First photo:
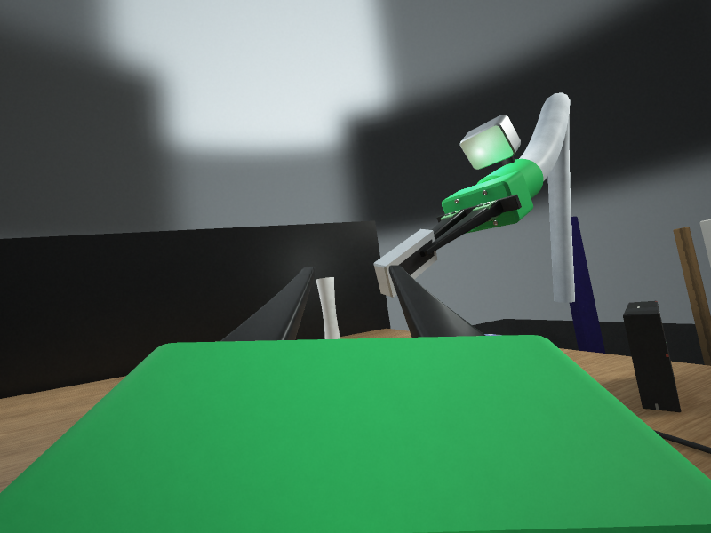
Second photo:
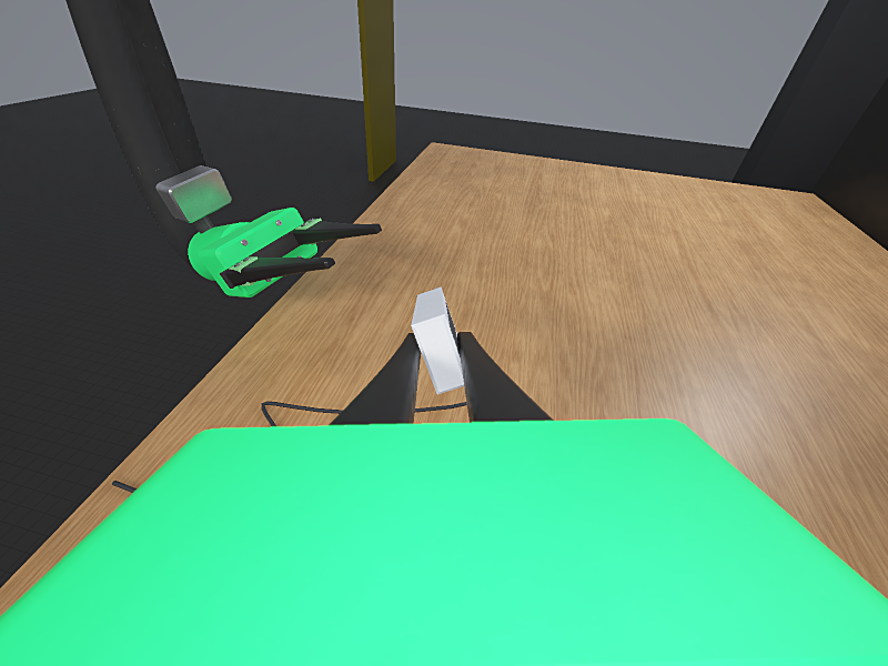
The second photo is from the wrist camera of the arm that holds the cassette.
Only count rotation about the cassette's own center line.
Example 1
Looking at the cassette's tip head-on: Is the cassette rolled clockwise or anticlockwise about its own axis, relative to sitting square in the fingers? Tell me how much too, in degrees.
17.9° clockwise
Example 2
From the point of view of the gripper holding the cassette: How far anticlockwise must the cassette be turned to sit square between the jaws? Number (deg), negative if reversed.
-17.9
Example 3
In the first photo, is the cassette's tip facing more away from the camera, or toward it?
toward
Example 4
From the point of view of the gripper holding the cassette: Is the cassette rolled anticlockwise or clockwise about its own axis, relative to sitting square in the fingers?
anticlockwise
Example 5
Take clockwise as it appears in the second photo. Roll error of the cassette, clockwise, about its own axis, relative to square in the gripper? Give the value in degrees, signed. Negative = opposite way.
-17.9
